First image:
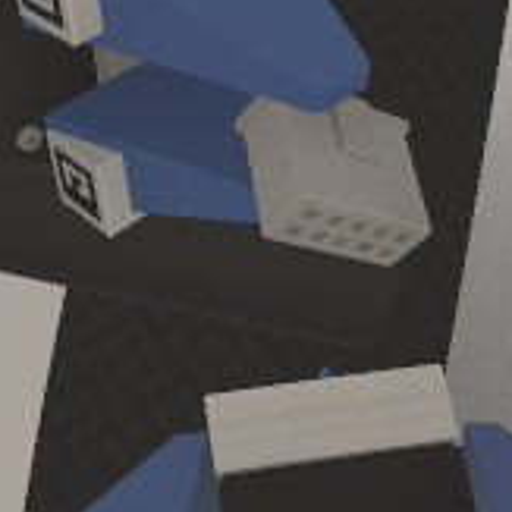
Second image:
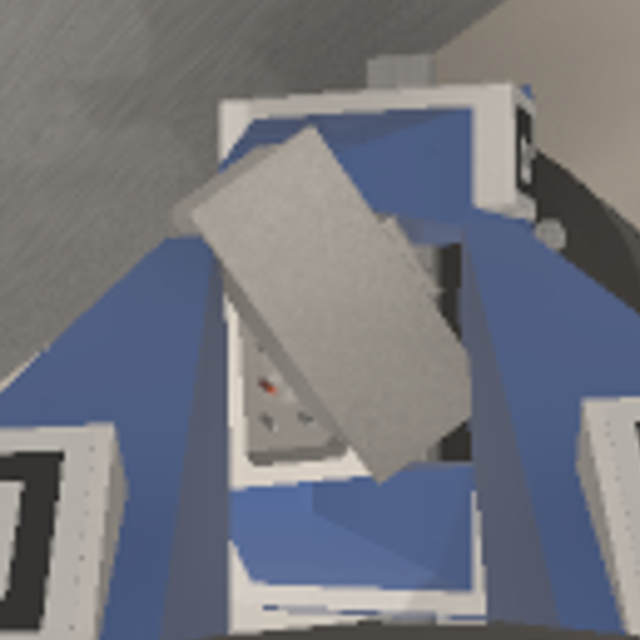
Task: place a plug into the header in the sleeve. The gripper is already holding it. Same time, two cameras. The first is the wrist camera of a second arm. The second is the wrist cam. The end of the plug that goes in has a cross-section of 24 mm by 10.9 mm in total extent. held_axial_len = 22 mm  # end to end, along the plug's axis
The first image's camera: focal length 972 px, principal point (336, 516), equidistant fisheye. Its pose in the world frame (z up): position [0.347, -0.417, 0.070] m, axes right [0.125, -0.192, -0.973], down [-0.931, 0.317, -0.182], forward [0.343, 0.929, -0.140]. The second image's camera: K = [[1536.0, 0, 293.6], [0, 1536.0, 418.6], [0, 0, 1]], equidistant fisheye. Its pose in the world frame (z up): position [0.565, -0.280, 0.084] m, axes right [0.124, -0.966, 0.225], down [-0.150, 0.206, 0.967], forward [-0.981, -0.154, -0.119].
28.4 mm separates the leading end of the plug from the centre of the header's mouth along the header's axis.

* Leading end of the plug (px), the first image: (349, 234)
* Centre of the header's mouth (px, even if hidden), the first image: (320, 405)
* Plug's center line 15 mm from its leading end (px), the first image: (331, 154)
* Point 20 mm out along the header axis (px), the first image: (294, 272)
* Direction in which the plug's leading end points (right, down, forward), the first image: [0.18, 0.94, -0.28]
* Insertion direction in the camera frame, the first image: [0.18, 0.94, -0.28]
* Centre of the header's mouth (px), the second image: (292, 352)
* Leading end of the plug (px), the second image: (291, 286)
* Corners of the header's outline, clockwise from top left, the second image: (233, 243), (337, 236), (348, 457), (247, 467)
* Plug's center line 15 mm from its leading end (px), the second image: (327, 299)
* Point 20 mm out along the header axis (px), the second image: (330, 375)
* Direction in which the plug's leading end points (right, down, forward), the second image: [-0.19, -0.16, 0.97]
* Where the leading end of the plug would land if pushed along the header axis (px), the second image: (242, 267)
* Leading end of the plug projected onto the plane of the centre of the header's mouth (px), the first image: (389, 410)
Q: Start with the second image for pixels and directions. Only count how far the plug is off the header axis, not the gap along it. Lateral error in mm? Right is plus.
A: -5.4 mm
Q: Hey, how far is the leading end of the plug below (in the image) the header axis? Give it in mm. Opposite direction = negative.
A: -9.3
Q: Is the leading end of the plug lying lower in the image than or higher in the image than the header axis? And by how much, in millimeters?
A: 9.3 mm higher
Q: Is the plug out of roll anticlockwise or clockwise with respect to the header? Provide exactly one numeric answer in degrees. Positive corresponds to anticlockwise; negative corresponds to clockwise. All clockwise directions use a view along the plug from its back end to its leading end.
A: +31.8
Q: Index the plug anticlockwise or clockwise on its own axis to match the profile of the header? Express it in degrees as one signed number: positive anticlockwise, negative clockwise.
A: -31.8
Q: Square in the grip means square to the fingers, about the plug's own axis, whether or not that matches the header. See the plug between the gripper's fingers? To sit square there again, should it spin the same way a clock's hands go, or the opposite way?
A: It should spin the same way as a clock's hands, by 31.8°.
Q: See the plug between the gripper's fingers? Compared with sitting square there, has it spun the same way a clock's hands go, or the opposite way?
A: It has spun the opposite way to a clock's hands, by 31.8°.
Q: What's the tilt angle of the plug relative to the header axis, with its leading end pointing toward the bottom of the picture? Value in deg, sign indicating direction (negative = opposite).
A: -0.2
